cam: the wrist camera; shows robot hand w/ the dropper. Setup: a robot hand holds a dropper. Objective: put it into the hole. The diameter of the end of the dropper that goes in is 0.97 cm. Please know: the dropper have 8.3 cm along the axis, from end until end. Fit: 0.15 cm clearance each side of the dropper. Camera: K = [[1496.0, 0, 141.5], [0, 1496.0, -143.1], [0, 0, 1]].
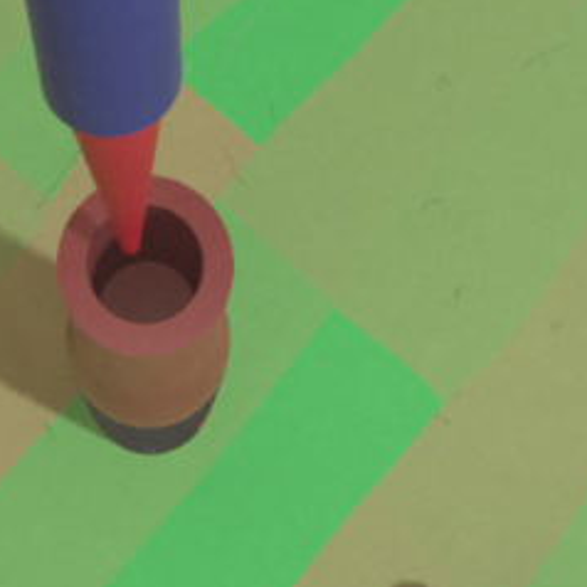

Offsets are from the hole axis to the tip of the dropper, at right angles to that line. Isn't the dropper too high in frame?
Yes
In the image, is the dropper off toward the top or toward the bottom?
Top
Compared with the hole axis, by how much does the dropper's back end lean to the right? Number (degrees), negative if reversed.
-2
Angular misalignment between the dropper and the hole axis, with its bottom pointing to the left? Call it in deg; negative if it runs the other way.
-2
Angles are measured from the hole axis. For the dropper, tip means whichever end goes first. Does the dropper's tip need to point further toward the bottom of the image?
No
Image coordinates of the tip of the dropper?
(130, 245)
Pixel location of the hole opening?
(145, 263)
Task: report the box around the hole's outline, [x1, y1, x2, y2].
[86, 204, 203, 324]
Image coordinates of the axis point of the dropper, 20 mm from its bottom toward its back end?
(120, 160)
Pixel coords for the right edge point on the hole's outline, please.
(203, 263)
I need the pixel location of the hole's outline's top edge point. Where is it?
(145, 204)
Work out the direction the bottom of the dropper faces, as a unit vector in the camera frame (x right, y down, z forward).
[0.04, 0.61, 0.79]
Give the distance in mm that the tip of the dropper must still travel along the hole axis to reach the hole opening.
Can't tell exactly from nearly end-on: roughly 0 to 13 mm. A side view would settle it.
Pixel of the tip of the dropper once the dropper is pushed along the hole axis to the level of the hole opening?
(130, 253)
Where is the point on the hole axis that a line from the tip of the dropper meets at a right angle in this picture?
(144, 255)
